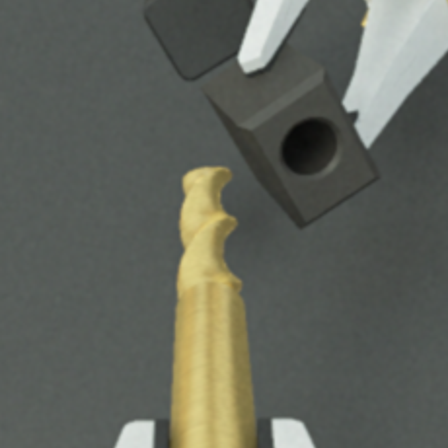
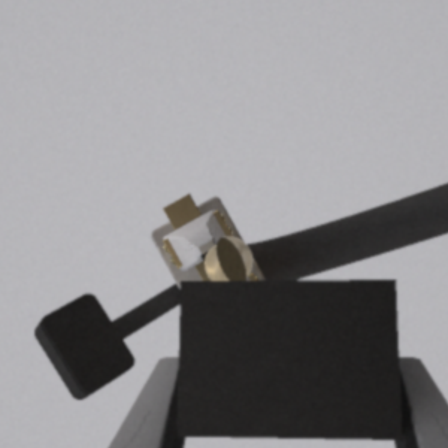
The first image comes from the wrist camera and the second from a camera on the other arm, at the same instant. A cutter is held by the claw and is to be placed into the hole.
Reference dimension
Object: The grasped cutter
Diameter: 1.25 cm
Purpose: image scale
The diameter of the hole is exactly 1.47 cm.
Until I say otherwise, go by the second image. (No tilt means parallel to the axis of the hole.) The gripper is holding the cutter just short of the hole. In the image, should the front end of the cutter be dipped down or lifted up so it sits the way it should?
up
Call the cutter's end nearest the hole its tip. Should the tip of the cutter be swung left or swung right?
It should be swung left.
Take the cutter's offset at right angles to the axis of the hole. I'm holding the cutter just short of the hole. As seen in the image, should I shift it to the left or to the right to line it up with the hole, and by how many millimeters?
To the right, 10.9 mm
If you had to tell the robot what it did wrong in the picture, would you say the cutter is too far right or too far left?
I'd say it's too far left.
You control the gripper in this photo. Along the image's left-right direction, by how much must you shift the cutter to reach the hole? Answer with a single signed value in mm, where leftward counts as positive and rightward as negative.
-10.9 mm
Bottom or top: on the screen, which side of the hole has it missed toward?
top
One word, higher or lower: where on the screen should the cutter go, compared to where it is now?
lower
